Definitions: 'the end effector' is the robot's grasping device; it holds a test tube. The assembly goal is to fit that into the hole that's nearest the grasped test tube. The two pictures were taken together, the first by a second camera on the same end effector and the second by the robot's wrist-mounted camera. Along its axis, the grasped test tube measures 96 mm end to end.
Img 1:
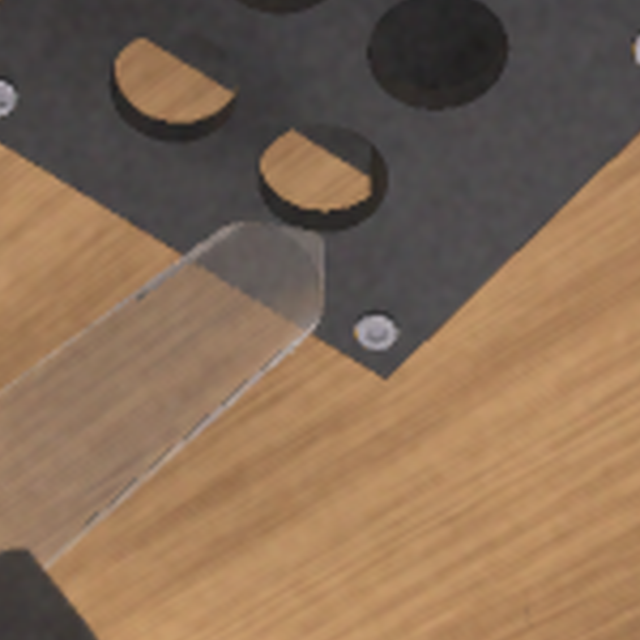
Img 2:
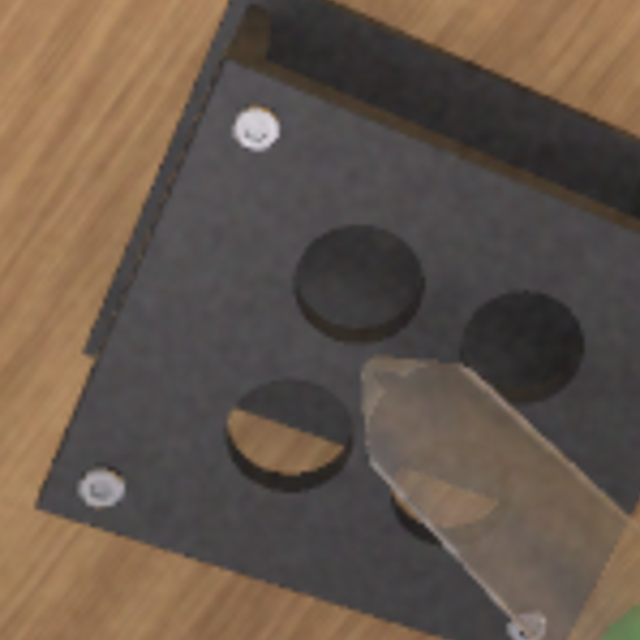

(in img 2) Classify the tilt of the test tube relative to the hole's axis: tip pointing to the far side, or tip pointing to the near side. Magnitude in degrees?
near side, 6 deg
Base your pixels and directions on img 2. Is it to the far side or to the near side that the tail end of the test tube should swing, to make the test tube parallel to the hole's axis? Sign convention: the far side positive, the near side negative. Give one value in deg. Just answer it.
-6
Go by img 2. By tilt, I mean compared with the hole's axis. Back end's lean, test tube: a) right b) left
a
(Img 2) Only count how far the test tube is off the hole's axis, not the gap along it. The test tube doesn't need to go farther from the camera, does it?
No, it doesn't.
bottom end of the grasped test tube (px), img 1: [309, 245]
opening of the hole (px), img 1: [322, 179]
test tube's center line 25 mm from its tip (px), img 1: [193, 338]
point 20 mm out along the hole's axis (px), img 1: [317, 282]
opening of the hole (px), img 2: [359, 285]
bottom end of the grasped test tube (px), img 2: [376, 371]
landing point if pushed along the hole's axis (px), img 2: [373, 307]
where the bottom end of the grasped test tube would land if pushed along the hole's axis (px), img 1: [314, 157]
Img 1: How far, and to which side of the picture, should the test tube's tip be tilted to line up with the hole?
22° to the left
